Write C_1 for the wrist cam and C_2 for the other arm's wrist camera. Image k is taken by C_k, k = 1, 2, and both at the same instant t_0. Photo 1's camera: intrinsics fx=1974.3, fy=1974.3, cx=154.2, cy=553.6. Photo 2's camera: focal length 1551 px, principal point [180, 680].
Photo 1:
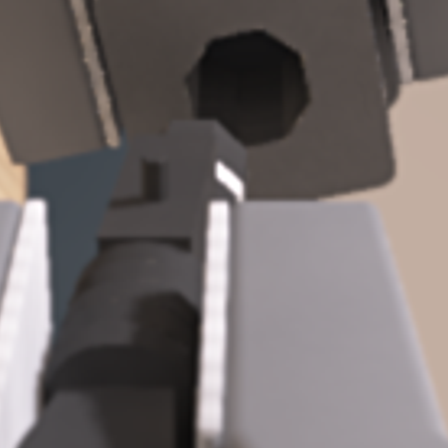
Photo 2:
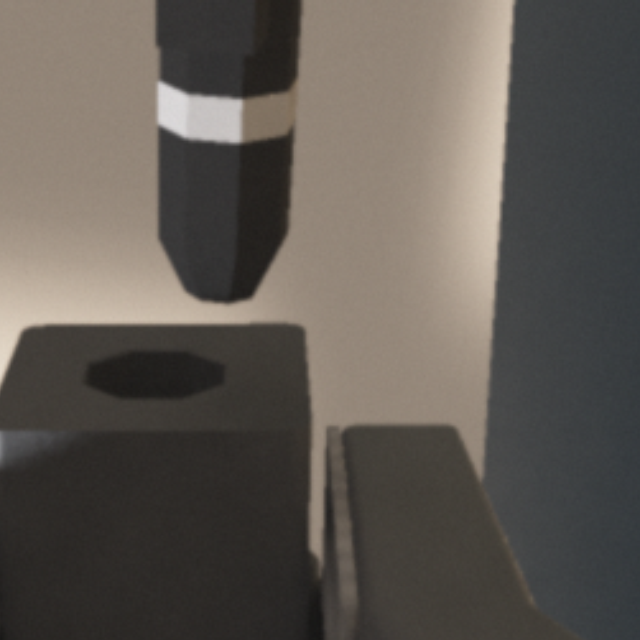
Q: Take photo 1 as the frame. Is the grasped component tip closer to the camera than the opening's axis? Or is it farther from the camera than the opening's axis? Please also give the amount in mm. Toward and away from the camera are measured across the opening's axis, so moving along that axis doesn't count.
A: Farther, 3.6 mm

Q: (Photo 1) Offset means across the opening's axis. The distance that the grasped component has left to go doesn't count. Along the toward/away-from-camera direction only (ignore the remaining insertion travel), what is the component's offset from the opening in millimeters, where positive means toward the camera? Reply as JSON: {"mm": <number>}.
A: {"mm": -3.6}

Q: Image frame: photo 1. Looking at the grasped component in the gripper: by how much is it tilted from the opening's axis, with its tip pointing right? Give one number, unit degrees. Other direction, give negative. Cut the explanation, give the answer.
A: 4

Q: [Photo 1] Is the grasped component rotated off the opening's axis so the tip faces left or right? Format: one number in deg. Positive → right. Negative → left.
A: 4

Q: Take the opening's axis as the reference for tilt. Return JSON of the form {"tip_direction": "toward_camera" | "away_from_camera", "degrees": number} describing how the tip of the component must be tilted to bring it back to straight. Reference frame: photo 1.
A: {"tip_direction": "toward_camera", "degrees": 4}

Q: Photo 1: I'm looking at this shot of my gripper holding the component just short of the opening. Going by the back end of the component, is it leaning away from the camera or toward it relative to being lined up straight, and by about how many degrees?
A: Toward the camera, 4°
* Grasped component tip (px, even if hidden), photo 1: [198, 156]
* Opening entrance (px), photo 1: [248, 90]
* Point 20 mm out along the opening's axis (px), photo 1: [246, 195]
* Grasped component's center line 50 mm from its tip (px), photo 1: [122, 444]
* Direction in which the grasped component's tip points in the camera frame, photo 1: [0.10, -0.50, 0.86]
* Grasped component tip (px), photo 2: [221, 289]
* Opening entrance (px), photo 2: [155, 372]
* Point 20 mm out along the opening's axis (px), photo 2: [146, 59]
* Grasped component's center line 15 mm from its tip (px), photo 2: [229, 57]
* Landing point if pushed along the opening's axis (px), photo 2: [222, 359]
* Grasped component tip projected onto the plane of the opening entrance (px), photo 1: [200, 132]

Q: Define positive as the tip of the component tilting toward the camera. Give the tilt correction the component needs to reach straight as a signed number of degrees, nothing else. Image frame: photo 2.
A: 5

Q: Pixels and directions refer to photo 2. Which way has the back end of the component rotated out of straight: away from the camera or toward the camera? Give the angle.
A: Toward the camera, 5°
